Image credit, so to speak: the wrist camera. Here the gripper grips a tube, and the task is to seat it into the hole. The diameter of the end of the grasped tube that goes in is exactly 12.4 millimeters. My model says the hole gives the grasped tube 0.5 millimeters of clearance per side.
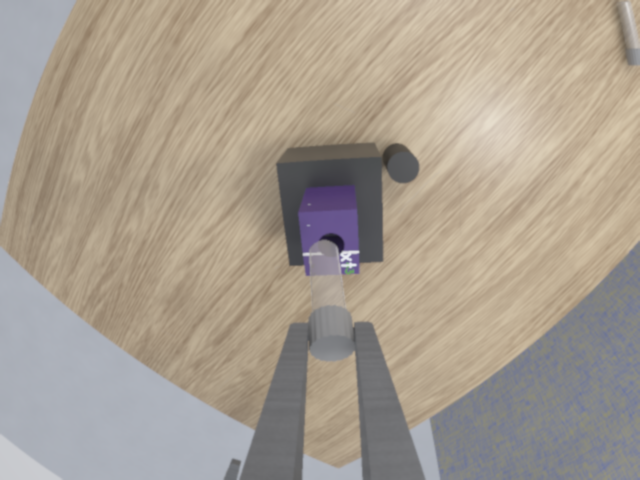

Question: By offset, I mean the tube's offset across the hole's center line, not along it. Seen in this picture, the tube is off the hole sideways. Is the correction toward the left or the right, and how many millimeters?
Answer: Toward the right, 3.3 mm
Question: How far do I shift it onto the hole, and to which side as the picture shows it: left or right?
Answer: 3.3 mm to the right
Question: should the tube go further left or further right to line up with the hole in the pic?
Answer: further right
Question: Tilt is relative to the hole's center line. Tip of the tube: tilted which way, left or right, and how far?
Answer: 7° to the left
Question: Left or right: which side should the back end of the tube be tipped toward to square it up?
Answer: Left
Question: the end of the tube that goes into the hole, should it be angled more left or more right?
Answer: right
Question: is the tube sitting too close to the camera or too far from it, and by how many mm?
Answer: too close to the camera, 8.1 mm
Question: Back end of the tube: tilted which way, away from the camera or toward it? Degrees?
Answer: Away from the camera, 12°
